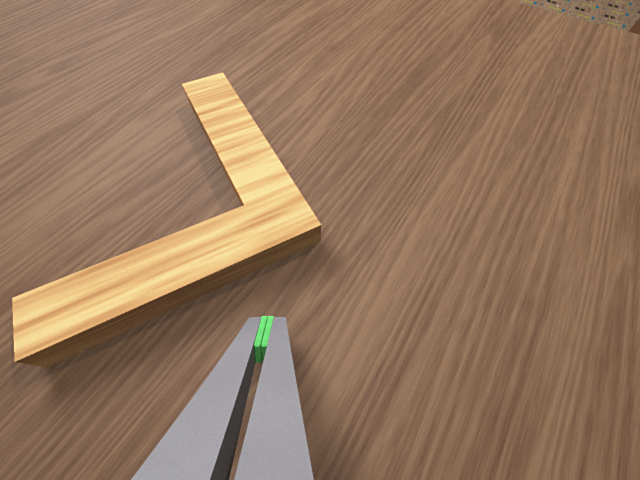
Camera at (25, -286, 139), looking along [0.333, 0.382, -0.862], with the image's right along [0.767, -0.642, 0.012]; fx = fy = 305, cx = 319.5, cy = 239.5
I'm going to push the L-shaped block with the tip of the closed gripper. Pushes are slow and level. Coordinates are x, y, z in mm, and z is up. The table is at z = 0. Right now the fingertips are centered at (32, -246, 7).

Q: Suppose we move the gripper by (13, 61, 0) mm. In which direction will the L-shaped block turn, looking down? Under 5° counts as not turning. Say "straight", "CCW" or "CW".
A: straight

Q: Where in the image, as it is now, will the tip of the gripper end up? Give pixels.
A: (221, 216)

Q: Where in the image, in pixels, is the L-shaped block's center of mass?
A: (211, 198)

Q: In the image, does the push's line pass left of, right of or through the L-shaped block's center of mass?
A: Through it

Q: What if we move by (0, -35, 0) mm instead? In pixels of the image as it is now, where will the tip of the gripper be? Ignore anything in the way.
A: (321, 394)

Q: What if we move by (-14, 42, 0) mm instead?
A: (191, 274)

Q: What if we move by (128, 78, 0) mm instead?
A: (358, 111)

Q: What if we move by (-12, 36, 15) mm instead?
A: (190, 266)
